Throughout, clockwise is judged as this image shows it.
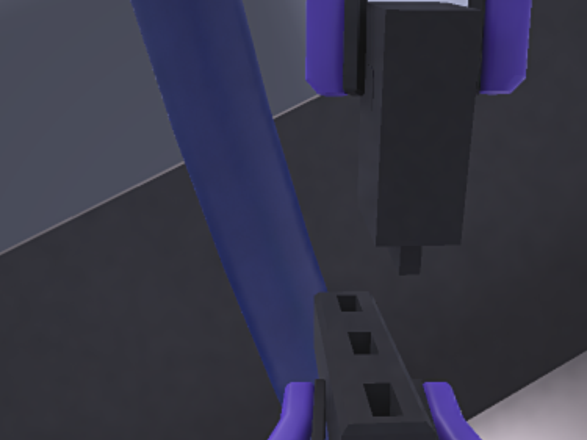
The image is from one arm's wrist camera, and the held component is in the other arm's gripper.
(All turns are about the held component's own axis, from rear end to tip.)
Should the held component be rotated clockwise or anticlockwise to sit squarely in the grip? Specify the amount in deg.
clockwise, 19.9°
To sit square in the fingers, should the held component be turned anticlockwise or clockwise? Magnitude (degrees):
clockwise, 19.9°
